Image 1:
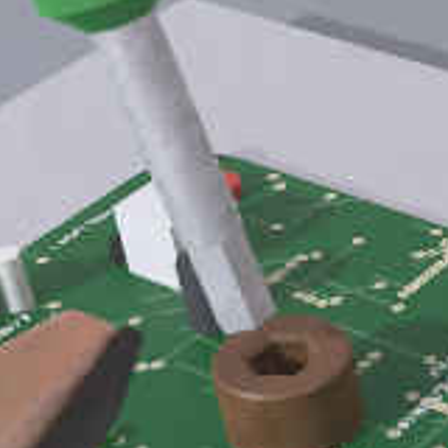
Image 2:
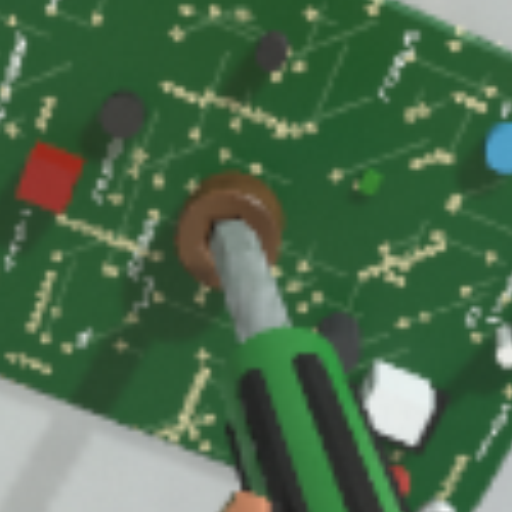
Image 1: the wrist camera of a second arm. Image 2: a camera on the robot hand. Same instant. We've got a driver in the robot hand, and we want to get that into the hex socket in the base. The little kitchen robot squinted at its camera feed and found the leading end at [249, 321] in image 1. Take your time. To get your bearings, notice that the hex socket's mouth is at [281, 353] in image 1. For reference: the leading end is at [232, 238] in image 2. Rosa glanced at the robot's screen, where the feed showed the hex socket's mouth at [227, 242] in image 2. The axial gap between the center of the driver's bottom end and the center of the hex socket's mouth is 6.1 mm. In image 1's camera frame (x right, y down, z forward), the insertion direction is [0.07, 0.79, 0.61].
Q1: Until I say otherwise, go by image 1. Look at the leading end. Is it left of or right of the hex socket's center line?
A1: Left
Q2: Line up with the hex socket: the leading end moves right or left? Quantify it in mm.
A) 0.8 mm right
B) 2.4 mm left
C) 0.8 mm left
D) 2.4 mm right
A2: D
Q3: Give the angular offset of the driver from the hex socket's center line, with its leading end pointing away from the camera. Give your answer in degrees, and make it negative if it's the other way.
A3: -11.5
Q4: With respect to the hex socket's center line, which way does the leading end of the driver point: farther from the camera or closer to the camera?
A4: Closer
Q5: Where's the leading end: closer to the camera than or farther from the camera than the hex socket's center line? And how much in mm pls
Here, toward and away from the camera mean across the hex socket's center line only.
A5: Closer, 2.0 mm
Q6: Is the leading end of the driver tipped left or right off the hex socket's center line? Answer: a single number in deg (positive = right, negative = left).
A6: 9.4
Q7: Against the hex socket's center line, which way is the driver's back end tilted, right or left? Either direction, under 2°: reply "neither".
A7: Left
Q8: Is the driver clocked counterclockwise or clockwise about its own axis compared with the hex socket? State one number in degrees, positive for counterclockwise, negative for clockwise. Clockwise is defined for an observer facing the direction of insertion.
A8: 1.1
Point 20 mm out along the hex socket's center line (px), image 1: [245, 188]
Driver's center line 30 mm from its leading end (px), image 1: [132, 45]
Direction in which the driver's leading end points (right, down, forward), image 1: [0.27, 0.84, 0.47]
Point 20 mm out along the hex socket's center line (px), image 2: [213, 299]
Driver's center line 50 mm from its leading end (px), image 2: [305, 449]
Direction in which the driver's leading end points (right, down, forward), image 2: [-0.17, -0.55, 0.82]
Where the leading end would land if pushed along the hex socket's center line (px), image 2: [236, 222]
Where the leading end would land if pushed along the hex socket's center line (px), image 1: [260, 370]
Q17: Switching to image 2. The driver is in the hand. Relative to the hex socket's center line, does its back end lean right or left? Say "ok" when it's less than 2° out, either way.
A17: Right
